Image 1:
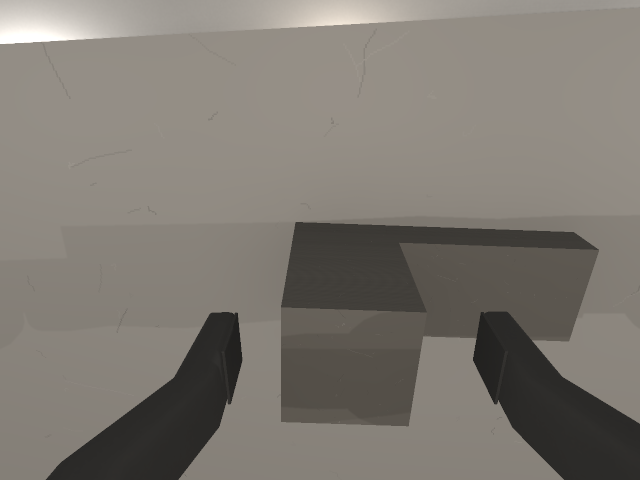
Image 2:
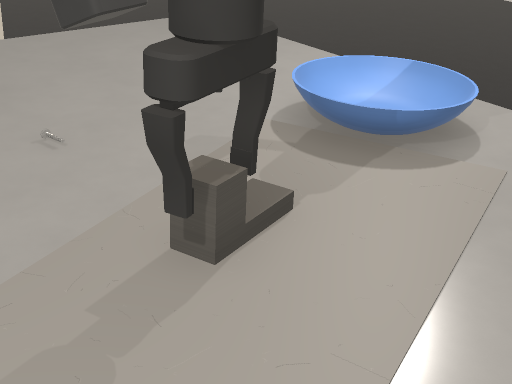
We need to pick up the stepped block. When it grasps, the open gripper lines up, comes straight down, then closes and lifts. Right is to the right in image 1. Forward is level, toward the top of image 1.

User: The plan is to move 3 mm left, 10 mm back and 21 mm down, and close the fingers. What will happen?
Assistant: It's held firmly, and lifts cleanly.

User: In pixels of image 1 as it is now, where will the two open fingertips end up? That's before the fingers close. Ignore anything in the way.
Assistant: [244, 324] and [444, 324]

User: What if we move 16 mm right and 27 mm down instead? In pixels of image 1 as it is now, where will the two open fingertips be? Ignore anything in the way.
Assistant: [297, 291] and [495, 291]
